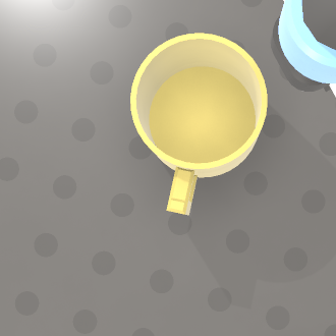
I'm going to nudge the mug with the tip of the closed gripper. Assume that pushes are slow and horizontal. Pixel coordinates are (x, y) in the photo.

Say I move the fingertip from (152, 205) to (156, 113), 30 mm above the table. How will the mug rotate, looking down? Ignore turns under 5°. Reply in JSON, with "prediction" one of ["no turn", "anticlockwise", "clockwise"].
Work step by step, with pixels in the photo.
In the photo, it goes mostly up.
The center of mass is at (199, 121).
The push's line passes left of the center of mass.
Pushing up, left of the center of mass, turns it clockwise.
Answer: {"prediction": "clockwise"}
